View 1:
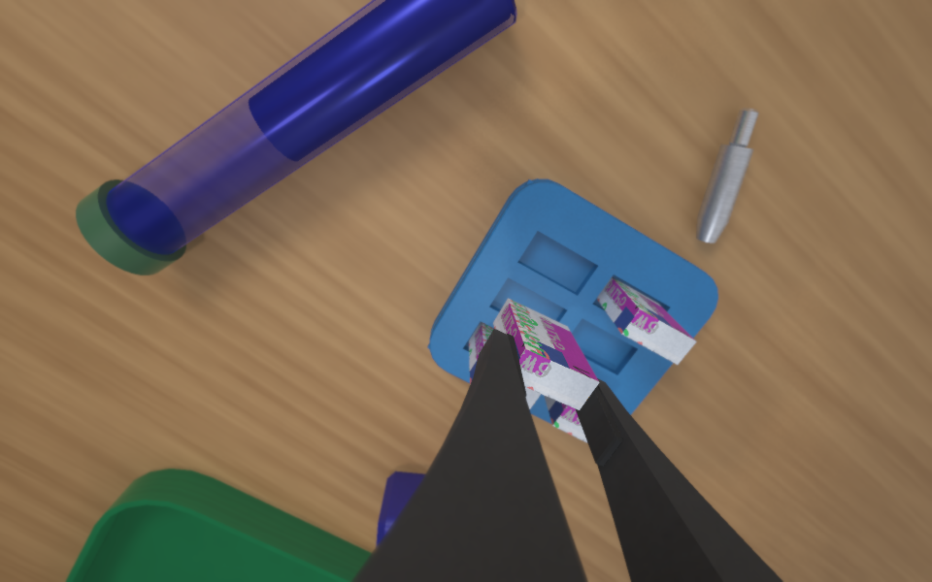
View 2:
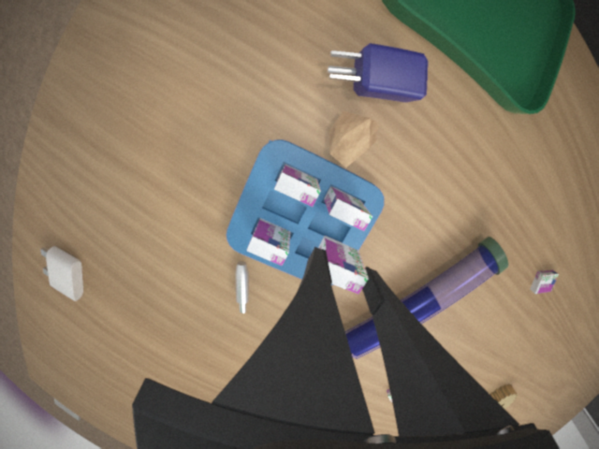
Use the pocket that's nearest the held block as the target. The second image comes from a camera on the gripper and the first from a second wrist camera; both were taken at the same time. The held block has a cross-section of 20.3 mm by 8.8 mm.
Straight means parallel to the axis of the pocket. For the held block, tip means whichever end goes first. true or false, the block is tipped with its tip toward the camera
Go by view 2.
false
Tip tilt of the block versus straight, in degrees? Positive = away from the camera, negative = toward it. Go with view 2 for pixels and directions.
+2°
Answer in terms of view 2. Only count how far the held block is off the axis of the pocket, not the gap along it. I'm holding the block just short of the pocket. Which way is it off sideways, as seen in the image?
Right.
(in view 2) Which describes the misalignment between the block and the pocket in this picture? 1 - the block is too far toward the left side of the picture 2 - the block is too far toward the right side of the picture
2
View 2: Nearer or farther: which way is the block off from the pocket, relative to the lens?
Farther
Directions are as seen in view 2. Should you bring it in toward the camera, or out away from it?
In toward the camera
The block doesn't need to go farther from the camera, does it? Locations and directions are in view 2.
No, it doesn't.
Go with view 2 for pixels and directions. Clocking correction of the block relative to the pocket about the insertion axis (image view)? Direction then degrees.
CW 2 deg
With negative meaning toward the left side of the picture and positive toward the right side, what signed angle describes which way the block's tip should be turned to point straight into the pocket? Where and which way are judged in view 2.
-3°
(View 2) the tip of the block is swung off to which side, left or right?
right
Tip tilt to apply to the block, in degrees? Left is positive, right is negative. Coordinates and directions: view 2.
+3°
